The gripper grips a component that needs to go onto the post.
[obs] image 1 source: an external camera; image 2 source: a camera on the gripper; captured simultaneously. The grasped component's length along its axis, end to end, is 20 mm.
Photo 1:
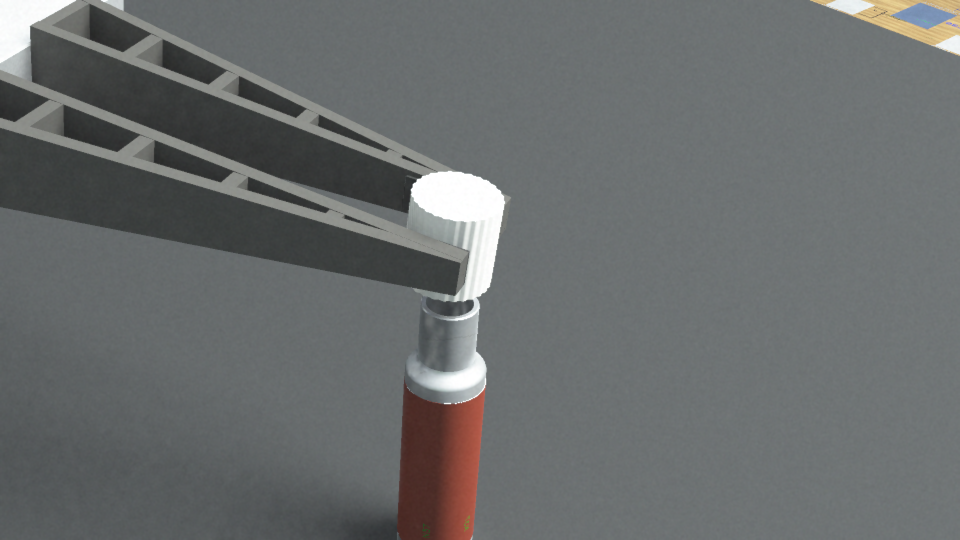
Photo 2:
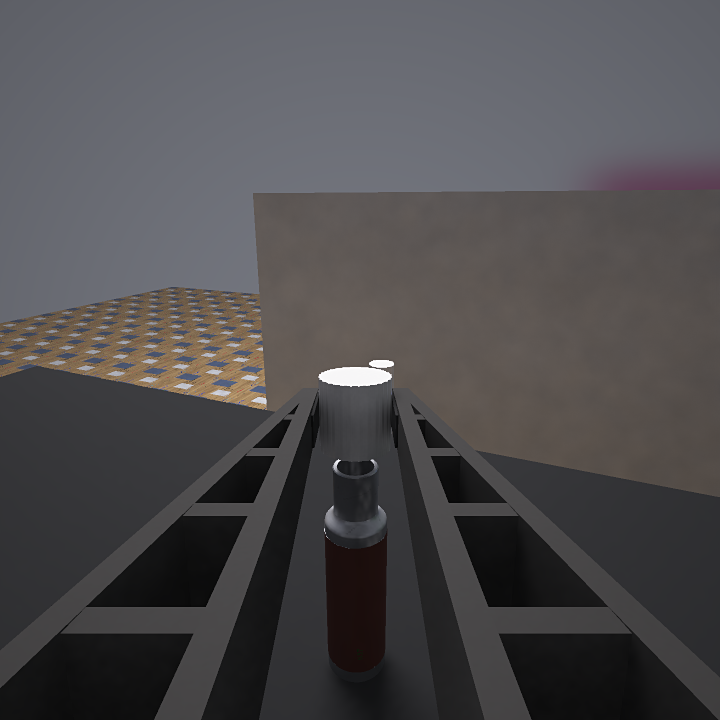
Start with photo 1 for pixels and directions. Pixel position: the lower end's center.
(445, 275)
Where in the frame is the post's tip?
(450, 302)
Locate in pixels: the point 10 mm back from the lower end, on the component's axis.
(451, 236)
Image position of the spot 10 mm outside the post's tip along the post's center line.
(452, 263)
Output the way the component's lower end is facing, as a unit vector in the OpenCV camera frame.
[-0.14, 0.82, 0.56]
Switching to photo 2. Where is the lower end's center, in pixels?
(355, 446)
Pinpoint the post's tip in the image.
(355, 465)
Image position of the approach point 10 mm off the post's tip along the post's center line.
(355, 433)
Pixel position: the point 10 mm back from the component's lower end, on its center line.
(355, 411)
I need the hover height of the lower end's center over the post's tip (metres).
0.0067
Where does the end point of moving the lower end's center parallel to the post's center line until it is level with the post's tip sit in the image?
(355, 468)
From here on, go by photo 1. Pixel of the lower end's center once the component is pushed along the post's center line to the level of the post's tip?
(444, 301)
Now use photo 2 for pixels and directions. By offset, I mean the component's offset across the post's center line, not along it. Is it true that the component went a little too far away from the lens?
No
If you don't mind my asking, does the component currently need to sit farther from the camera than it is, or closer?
farther
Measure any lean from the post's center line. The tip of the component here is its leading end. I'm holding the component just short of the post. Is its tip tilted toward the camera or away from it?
Toward the camera.
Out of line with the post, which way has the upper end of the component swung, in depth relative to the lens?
Away from the lens
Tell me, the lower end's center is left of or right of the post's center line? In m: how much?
0.0000 m
